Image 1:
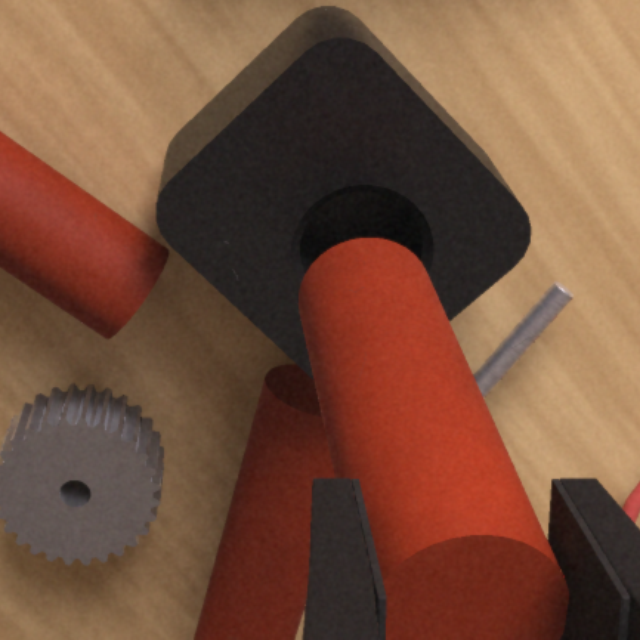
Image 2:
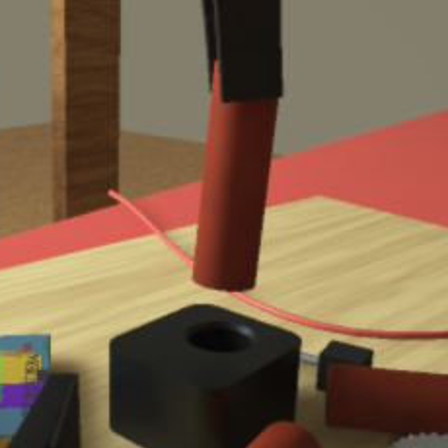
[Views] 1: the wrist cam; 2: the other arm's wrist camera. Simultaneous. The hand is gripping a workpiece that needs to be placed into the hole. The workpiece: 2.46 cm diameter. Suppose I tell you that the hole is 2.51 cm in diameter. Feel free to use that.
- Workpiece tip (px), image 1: [364, 298]
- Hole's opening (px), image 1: [362, 252]
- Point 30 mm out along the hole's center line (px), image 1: [378, 314]
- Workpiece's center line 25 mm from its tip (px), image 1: [387, 368]
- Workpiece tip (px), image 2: [223, 281]
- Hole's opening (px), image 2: [220, 336]
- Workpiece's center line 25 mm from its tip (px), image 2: [230, 218]
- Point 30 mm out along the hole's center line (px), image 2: [224, 264]
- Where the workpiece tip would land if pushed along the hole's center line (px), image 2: [220, 338]
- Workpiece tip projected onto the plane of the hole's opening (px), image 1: [352, 251]

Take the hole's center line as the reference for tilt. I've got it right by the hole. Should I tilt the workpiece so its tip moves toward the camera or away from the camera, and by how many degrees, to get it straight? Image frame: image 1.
Tip away from the camera, 5°

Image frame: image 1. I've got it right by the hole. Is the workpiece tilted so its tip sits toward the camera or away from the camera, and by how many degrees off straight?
Tip toward the camera, 5°

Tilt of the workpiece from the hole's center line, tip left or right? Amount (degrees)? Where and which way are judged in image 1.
2 degrees left

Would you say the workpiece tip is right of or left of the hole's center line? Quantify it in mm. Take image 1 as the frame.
1.7 mm left

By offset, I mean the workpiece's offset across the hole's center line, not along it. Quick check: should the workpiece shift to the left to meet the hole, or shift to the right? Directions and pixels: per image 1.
It should shift to the right.

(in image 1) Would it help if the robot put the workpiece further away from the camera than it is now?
Yes

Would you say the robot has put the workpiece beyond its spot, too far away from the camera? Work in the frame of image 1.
No
